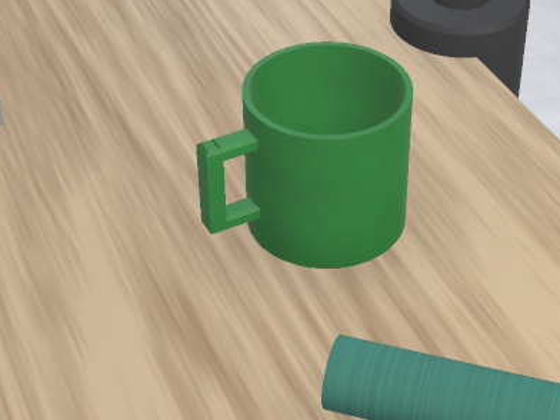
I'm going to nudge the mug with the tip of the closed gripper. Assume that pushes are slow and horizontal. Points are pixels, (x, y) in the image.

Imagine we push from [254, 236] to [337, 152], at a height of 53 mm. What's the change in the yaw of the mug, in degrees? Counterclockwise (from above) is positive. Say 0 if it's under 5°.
22
